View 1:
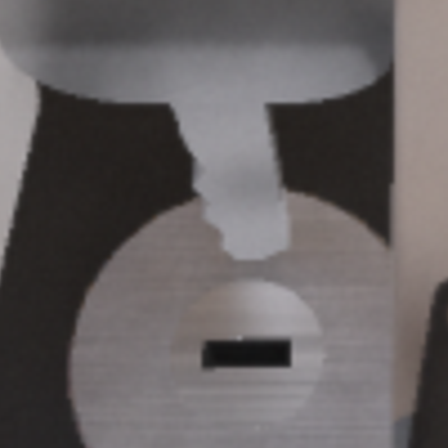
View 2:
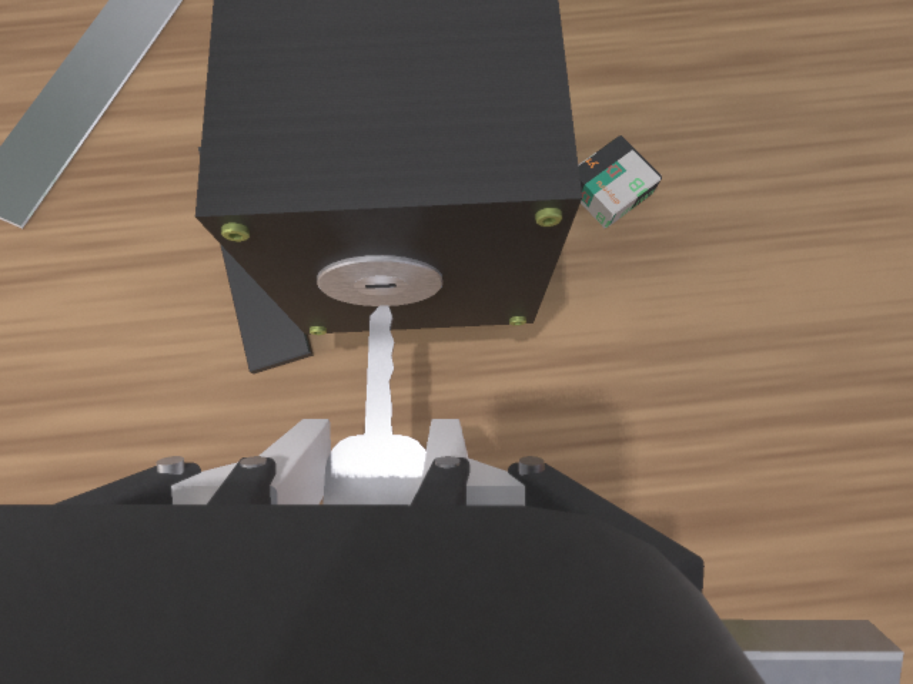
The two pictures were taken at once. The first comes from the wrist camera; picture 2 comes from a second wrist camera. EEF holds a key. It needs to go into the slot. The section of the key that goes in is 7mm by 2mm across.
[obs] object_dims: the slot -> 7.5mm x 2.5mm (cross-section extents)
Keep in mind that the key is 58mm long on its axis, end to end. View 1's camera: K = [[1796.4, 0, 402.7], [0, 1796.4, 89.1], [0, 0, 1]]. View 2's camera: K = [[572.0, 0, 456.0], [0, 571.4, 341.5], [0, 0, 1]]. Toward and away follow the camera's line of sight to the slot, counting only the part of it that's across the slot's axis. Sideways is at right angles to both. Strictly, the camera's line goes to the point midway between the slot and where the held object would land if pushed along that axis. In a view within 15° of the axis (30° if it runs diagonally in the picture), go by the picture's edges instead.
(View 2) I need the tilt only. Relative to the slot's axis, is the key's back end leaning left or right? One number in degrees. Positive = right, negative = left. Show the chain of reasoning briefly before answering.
Tip at [384, 306]
30 mm back along its center line: [380, 422]
If it were straight, that would be at [386, 422]
The difference has a component of 5.9 px left
At about 4.12 px/mm, that's 5.9 / 4.12 = 1.4 mm
Its back end leans asin(1.4 / 30) = 3° that way, so its tip points right
Answer: -3
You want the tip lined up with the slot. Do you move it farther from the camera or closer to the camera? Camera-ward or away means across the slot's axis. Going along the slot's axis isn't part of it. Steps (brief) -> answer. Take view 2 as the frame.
View 2: tip at [384, 306], slot at [380, 286]
View 1: tip at [250, 248], slot at [247, 353]
Let g be the gap along the axis, d the offset away from view 2's camera, and s the offset to the right in view 2
s ≈ 0.9 mm
In view 2 it looks 5.3 mm out along the axis: 0.93 g + 0.37 d = 5.3
In view 1 it looks 8.0 mm out along the axis: 0.31 g + 0.8 d + 0.51 s = 8.0
Solving: g = 2.3 mm, d = 8.5 mm
Answer: Closer
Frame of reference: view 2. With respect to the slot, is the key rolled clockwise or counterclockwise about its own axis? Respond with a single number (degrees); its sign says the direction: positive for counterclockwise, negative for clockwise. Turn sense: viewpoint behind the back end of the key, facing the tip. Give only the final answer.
0
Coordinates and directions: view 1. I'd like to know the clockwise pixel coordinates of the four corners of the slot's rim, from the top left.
[203, 339], [292, 338], [291, 367], [201, 368]
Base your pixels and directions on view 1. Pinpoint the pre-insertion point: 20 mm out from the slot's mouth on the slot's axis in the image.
[212, 277]
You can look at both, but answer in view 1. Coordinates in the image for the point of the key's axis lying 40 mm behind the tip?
[202, 39]
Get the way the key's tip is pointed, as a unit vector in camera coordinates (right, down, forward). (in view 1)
[0.00, 0.42, 0.91]
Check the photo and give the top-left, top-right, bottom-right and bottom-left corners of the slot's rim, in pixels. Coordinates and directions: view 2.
[364, 284], [395, 283], [396, 287], [366, 288]
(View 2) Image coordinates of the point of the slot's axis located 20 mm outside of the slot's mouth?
[381, 365]
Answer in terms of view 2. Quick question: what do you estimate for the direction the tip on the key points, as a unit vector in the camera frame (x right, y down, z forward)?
[0.00, -0.96, 0.27]
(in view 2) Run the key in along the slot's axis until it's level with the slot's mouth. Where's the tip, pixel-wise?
[384, 298]
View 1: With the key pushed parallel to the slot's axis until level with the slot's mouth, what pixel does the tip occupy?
[253, 257]
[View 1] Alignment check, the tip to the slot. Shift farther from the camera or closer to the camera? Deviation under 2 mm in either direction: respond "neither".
Closer
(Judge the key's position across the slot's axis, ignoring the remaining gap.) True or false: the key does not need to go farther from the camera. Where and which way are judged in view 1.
True
